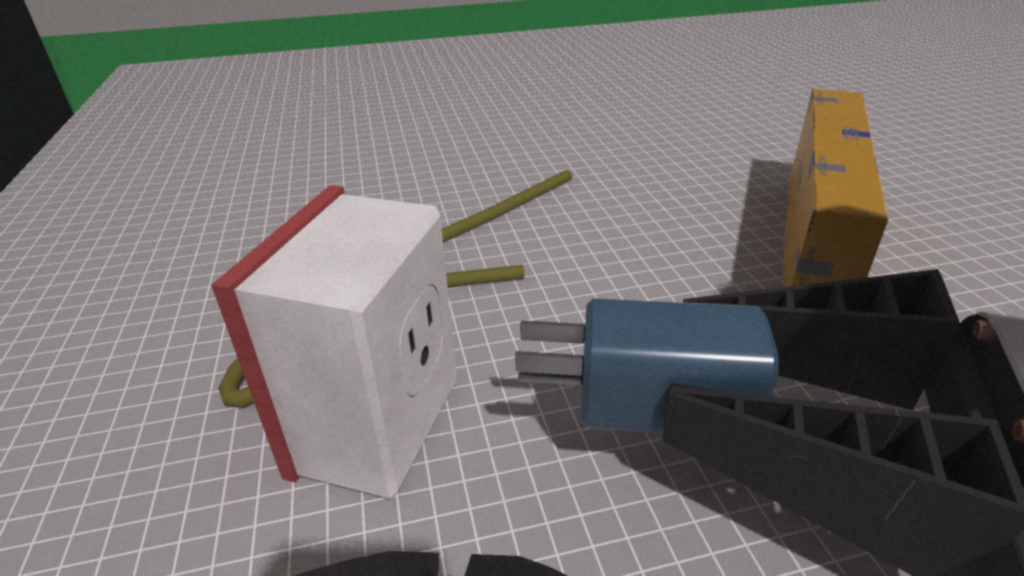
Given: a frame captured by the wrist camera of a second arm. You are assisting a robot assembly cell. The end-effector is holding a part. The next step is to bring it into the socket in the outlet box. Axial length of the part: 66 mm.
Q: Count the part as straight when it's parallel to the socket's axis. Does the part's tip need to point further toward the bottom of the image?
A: No

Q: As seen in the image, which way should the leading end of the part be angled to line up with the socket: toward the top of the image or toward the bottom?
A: top

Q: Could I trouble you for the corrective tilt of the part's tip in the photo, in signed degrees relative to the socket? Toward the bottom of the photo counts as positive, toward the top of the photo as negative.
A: -7°

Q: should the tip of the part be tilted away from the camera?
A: yes

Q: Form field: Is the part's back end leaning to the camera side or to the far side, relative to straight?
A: The back end leans 7° to the far side.
